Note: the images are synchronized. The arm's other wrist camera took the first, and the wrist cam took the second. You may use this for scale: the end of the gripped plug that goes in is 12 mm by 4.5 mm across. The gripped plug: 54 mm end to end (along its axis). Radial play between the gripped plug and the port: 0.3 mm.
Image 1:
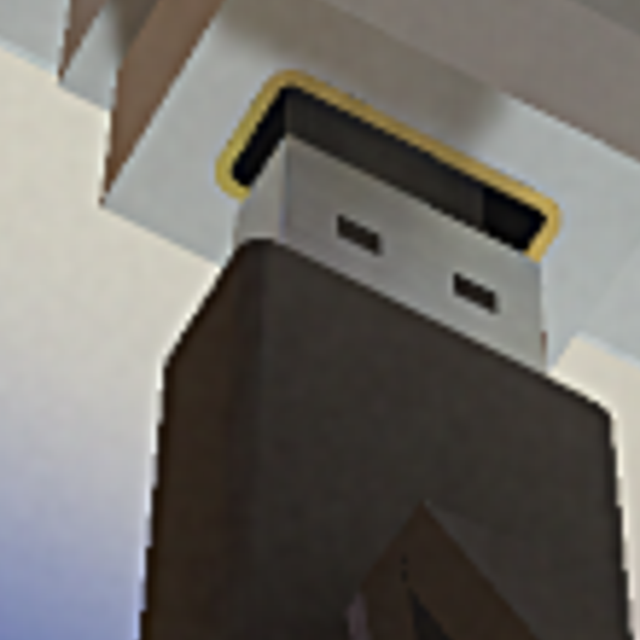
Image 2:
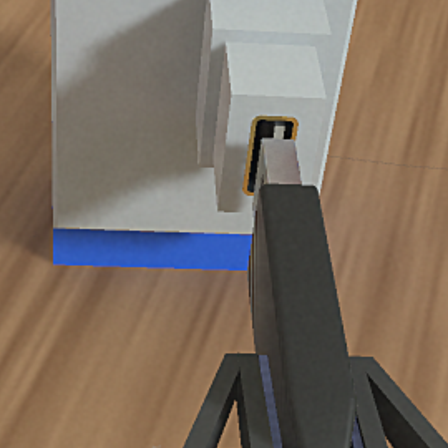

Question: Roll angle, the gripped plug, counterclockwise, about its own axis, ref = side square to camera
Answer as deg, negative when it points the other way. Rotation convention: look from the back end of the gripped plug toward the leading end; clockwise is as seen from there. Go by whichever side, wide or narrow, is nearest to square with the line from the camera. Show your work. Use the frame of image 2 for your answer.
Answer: Across its leading end, its midline runs from (256, 172) to (289, 173)
Square to the camera, that would run from (256, 175) to (289, 170)
So it's rolled about 14° clockwise
Final answer: -14

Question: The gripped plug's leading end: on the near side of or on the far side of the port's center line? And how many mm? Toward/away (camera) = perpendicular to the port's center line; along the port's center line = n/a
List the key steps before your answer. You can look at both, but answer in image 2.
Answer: Image 2: leading end at (272, 173), port at (269, 157)
Image 1: leading end at (387, 239), port at (388, 195)
Let g be the gap along the axis, d the offset away from image 2's camera, and s the offset to the right in image 2
s ≈ 0.1 mm
In image 2 it looks 2.2 mm out along the axis: 0.61 g + 0.79 d = 2.2
In image 1 it looks 0.0 mm across the axis (right is positive): -0.96 d - 0.29 s = 0.0
Solving: g = 3.6 mm, d = 0.0 mm
Final answer: 0.0 mm
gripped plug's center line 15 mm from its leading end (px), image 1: (388, 429)
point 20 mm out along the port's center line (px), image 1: (388, 445)
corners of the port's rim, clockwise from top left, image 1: (285, 78), (552, 214), (488, 309), (224, 176)
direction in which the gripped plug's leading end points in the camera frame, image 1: [0.08, -0.52, 0.85]
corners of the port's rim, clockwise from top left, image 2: (256, 119), (294, 120), (282, 193), (246, 192)
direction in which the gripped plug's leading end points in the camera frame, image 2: [-0.04, -0.69, 0.72]
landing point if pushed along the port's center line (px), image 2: (270, 157)
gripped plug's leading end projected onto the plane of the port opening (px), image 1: (387, 197)
